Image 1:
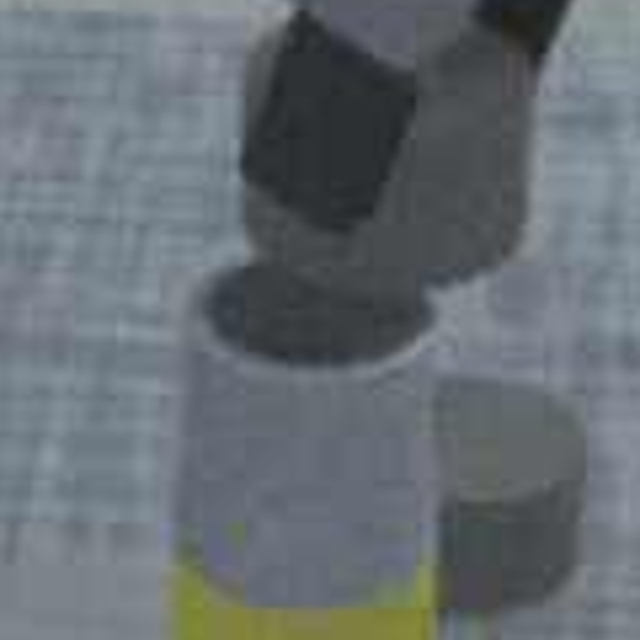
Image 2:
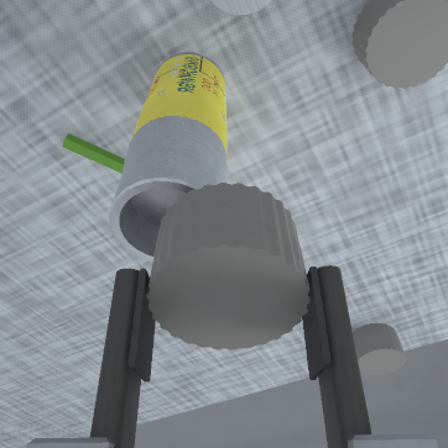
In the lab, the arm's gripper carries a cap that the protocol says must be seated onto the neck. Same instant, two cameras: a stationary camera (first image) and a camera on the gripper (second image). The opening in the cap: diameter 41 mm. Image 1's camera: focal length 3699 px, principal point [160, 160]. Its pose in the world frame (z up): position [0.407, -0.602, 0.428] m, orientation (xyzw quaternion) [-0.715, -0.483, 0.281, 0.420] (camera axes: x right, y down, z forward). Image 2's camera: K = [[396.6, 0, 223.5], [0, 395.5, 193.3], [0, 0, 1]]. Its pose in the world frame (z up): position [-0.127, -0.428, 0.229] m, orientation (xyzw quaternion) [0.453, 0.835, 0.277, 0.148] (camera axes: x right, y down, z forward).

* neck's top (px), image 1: [309, 308]
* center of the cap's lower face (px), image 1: [382, 219]
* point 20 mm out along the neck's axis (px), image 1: [312, 197]
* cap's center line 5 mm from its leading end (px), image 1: [383, 192]
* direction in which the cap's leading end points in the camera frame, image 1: [0.00, 0.87, 0.49]
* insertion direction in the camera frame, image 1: [0.00, 0.87, 0.49]
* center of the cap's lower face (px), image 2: [227, 238]
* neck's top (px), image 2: [166, 226]
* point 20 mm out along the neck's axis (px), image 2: [159, 269]
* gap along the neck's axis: 6 mm
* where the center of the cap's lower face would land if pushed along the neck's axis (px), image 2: [227, 226]
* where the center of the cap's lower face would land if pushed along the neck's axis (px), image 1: [381, 252]
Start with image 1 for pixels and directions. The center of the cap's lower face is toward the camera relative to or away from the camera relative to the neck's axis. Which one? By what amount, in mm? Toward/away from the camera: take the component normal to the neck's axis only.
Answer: 18 mm away
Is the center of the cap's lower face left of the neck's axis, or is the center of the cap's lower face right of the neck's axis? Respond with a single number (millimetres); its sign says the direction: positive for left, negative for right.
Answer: -11
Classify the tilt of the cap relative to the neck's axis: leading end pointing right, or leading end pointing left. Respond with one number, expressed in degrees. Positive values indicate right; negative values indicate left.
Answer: 0.0
